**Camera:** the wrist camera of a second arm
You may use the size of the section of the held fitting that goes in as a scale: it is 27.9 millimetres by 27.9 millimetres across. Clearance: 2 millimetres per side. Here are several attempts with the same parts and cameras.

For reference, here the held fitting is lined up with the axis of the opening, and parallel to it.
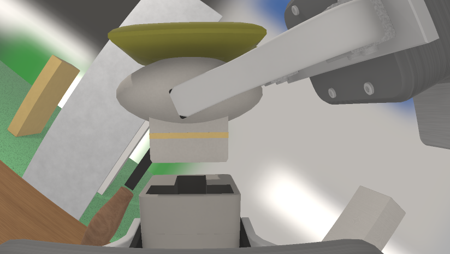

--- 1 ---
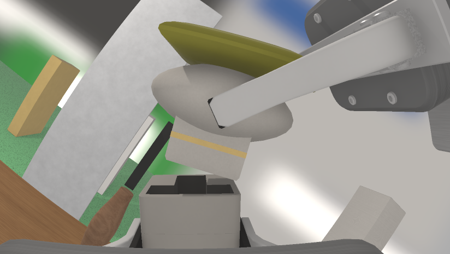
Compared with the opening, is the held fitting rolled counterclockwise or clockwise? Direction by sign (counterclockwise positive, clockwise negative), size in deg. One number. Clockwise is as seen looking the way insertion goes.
-7
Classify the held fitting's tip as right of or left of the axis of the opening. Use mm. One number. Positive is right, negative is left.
5.7
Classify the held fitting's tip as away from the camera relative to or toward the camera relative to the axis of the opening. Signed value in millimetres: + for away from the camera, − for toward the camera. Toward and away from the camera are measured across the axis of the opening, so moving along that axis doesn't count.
0.1
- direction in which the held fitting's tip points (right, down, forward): [-0.27, 0.95, 0.12]

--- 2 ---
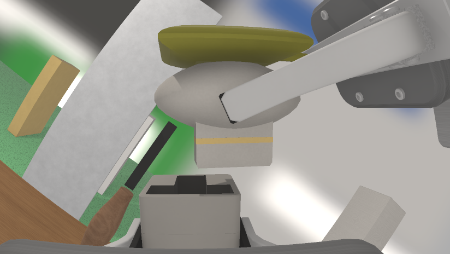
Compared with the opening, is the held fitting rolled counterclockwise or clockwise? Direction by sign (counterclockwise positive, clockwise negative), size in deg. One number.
5
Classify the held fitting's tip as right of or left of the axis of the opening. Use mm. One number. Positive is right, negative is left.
15.2
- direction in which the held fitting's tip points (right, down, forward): [0.01, 0.99, 0.14]
